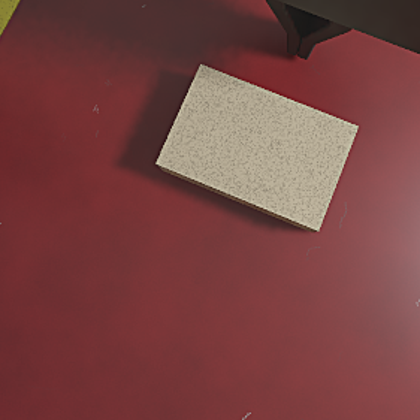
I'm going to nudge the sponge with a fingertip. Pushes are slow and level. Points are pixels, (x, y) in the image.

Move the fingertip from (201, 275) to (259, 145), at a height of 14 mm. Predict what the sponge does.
It slides along with almost no turn.
